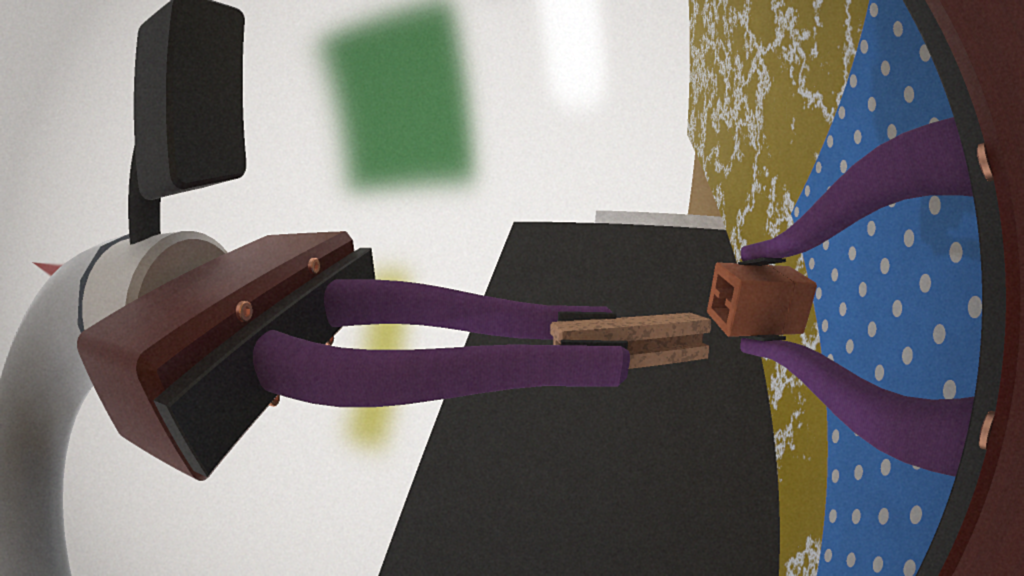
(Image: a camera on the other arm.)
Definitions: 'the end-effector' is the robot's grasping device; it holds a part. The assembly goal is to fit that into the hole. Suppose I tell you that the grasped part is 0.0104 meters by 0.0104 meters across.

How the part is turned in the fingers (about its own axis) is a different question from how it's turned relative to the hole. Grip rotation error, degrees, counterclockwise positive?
+15°
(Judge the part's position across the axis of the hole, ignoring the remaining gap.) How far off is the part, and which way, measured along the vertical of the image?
10.4 mm toward the bottom
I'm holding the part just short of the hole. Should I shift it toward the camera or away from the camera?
I should shift it away from the camera.
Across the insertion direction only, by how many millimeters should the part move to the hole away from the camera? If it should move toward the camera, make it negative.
+10.3 mm
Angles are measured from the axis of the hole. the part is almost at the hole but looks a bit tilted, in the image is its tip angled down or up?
its tip is angled up.
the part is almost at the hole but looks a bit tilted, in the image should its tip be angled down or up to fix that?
its tip should be angled down.
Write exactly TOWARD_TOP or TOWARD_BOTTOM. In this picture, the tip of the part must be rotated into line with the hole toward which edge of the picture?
TOWARD_BOTTOM
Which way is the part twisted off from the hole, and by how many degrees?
Counterclockwise, 15°
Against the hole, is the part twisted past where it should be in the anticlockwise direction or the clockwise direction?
anticlockwise
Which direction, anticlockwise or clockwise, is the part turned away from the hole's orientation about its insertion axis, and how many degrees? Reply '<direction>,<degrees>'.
anticlockwise,15
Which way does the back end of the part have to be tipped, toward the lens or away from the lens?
Away from the lens
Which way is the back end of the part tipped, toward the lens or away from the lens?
Toward the lens
